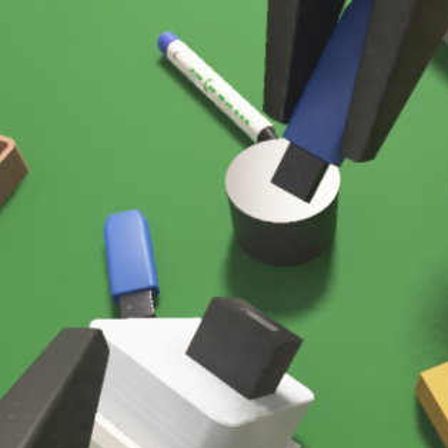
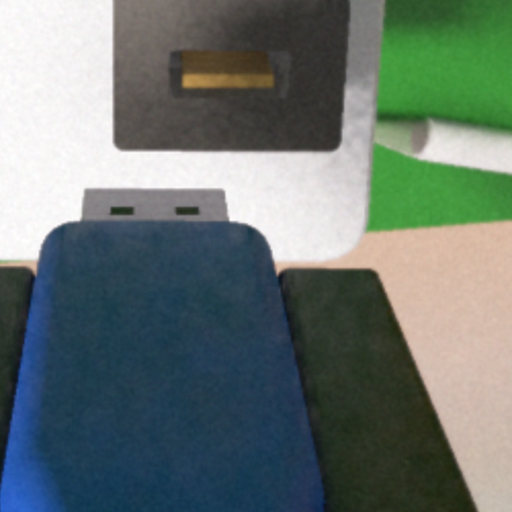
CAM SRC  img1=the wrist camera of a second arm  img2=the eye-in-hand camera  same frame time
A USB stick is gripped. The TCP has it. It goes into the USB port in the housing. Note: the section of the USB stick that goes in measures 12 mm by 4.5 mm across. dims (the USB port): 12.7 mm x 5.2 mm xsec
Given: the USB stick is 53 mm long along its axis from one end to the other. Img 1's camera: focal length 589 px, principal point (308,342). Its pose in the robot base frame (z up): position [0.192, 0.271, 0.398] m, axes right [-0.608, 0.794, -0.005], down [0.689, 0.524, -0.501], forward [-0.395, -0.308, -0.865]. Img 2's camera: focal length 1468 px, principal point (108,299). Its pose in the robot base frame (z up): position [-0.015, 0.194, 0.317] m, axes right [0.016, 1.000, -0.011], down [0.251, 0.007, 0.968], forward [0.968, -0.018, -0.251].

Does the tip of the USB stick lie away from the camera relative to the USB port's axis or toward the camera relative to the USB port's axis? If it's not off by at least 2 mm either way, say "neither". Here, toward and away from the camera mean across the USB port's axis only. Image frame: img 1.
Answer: neither
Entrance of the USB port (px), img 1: (259,319)
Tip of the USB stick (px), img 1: (289,193)
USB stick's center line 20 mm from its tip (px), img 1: (324,125)
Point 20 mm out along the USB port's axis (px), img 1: (291,257)
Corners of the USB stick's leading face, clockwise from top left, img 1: (269,182), (276,185), (310,205), (303,202)
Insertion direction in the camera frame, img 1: [-0.47, 0.85, 0.24]
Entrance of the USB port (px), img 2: (228,74)
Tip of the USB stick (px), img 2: (153,211)
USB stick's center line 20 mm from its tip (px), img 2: (156,310)
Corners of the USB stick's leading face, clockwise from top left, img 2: (83,186), (225,187), (223,236), (83,236)
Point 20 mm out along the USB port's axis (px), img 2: (240,133)
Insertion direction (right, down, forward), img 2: [0.02, -0.41, 0.91]
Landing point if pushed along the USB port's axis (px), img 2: (150,94)
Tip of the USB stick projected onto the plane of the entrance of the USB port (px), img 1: (233,304)
